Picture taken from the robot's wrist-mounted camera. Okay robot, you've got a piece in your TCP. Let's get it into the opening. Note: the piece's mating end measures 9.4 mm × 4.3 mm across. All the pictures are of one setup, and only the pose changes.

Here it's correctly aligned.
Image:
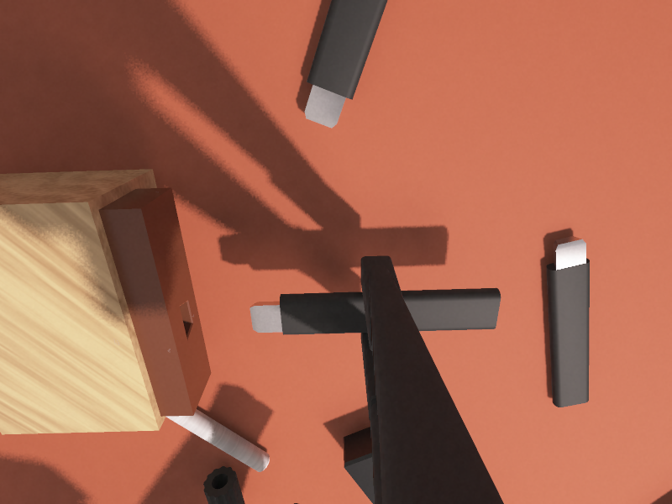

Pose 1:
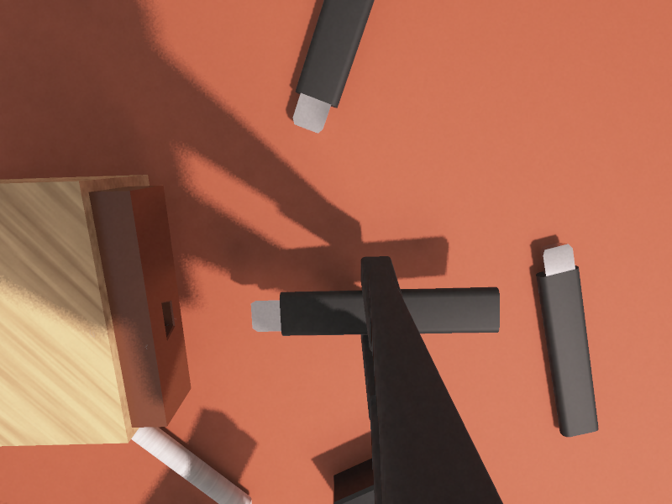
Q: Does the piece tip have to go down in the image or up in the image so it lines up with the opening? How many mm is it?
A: 0.1 mm down
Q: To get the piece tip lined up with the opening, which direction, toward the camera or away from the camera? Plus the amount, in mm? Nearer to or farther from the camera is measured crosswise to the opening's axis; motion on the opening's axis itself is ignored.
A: 5.4 mm toward
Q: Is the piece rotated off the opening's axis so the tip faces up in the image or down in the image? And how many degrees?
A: 0 deg
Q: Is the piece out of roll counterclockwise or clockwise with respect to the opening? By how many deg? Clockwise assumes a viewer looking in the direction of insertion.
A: 8 deg clockwise
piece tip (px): [253, 314]

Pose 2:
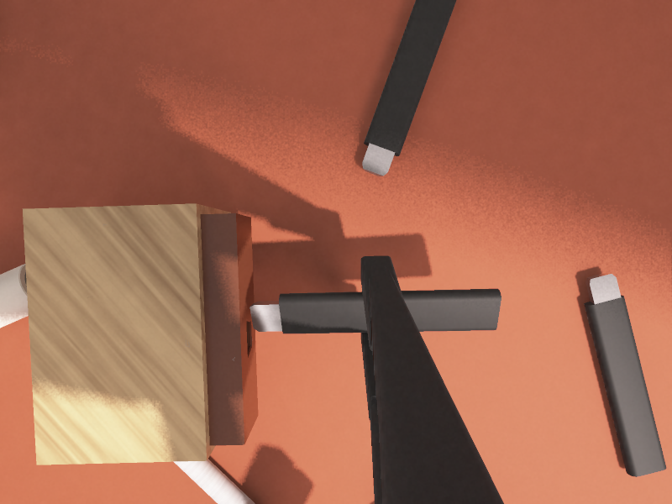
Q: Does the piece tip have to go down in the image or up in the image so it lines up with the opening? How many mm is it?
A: 6.4 mm down
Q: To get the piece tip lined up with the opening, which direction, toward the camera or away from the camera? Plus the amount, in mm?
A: 4.5 mm away
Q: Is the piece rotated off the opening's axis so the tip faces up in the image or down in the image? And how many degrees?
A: 0 deg
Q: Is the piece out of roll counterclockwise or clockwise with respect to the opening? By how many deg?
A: 23 deg counterclockwise
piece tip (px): [252, 314]
